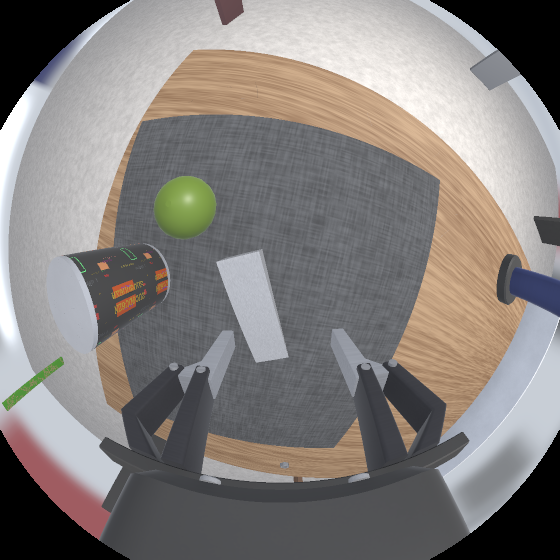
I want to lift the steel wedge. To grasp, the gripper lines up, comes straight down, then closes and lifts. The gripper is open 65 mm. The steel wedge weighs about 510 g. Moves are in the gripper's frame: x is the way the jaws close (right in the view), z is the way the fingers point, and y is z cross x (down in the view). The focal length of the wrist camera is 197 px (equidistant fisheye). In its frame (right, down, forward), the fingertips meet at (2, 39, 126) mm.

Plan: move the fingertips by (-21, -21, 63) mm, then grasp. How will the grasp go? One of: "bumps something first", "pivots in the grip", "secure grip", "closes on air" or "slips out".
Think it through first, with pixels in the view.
Open fingertips: (225, 285) and (294, 284)
Their height above the table: 6 mm
Way in: clear.
The fingers overlap it by 17 mm from their tips.
Width at the pads: 38 mm
Once gripped, the pads press on it about 5° from head-on.
Weight: about 510 g
Center of mass: (253, 299), 13 mm horizontally from the middle of where it's gripped
The pads can hold that.
Answer: secure grip

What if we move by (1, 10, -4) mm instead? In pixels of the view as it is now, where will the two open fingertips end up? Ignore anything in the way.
(235, 354) and (332, 352)

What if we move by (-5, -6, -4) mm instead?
(224, 333) and (325, 332)

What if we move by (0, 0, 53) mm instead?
(246, 310) and (317, 309)

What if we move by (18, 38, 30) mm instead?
(267, 359) and (339, 356)

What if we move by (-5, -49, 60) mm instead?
(239, 256) and (312, 255)

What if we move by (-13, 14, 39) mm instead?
(231, 330) and (305, 330)

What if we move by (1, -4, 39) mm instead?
(245, 312) and (322, 310)

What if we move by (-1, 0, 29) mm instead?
(241, 321) and (322, 320)
